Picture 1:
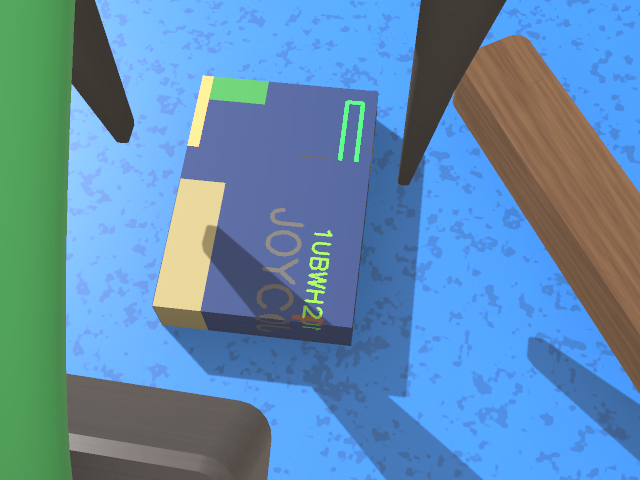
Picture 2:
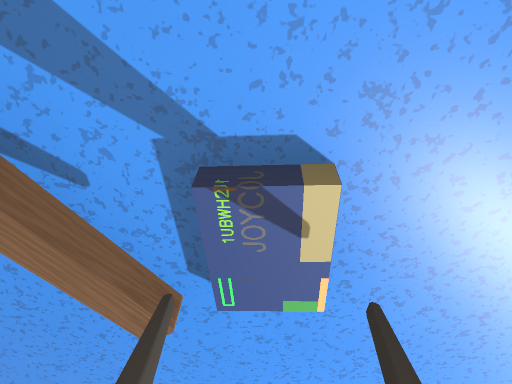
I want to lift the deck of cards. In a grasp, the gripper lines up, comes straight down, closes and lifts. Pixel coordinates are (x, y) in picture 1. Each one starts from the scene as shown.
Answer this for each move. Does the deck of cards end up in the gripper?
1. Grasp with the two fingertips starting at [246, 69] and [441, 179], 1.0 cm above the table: No
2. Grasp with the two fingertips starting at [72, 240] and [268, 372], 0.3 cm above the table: No
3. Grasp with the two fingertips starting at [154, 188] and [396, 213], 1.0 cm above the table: Yes
